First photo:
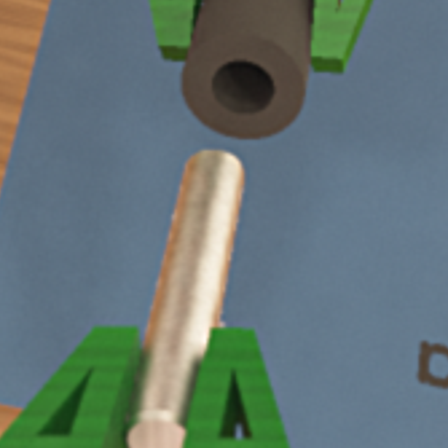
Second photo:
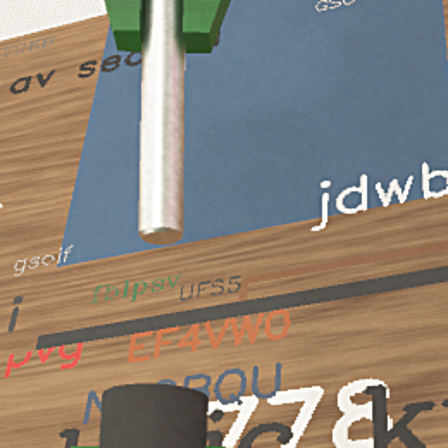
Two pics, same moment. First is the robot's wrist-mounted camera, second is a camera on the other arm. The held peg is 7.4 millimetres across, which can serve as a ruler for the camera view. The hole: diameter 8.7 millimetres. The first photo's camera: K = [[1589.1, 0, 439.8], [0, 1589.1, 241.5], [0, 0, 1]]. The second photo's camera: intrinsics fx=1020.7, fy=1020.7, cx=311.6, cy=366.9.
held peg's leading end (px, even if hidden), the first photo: (214, 172)
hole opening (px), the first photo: (243, 87)
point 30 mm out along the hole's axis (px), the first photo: (213, 216)
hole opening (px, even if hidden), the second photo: (155, 397)
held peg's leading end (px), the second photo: (160, 238)
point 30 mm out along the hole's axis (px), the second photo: (164, 227)
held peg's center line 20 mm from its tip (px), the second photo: (162, 128)
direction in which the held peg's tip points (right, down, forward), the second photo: [0.02, 0.97, -0.24]
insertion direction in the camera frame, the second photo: [-0.01, 0.96, -0.28]
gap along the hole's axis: 26.3 mm
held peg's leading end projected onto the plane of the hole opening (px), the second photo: (152, 390)
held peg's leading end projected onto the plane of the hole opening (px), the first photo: (241, 62)
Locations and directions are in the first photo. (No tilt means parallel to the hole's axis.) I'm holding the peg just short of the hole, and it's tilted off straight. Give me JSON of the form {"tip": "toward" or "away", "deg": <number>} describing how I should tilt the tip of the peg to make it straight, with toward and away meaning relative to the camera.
{"tip": "toward", "deg": 3}
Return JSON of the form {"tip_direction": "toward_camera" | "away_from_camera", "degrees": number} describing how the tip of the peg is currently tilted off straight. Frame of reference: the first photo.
{"tip_direction": "away_from_camera", "degrees": 3}
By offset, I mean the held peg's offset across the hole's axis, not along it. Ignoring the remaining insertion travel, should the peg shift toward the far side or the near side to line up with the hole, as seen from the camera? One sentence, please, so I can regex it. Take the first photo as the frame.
It should shift toward the far side.
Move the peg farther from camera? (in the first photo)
Yes
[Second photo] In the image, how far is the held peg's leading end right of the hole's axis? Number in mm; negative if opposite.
-0.5
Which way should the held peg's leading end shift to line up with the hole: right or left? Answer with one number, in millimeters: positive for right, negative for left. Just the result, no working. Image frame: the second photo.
0.5
